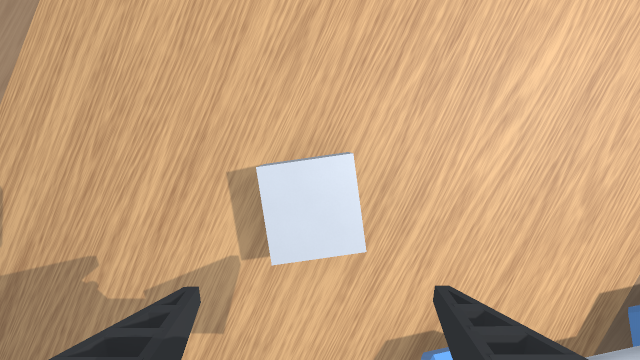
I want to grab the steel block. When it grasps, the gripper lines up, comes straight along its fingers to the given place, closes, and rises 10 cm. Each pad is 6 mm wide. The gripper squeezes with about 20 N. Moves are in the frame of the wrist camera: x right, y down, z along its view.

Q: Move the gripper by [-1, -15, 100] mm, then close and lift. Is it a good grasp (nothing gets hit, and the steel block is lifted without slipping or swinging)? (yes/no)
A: yes

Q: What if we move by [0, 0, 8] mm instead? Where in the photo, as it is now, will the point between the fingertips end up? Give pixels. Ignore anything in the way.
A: [317, 286]

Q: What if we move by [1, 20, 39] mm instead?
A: [319, 312]
